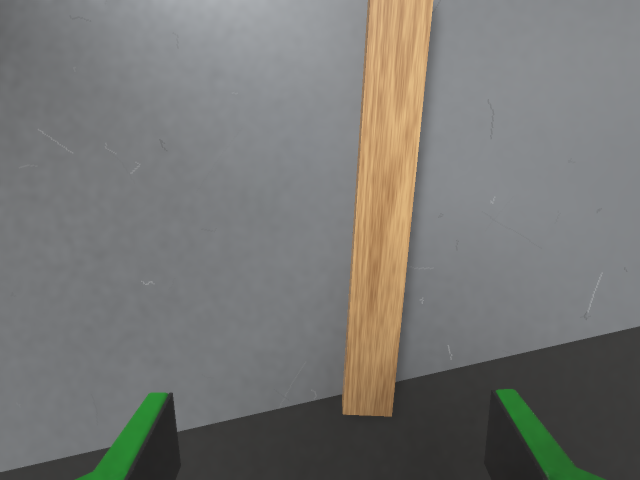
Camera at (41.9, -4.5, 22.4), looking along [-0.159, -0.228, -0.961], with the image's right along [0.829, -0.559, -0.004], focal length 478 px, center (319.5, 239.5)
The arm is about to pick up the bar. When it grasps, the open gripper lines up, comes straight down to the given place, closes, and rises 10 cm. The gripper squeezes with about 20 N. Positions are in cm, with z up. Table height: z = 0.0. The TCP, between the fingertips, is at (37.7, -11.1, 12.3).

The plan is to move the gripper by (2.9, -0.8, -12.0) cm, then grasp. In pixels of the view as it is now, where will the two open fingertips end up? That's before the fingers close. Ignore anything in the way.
(306, 249) and (465, 247)

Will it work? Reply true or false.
true

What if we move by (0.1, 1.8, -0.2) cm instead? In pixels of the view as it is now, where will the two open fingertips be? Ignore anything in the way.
(139, 369) and (454, 366)
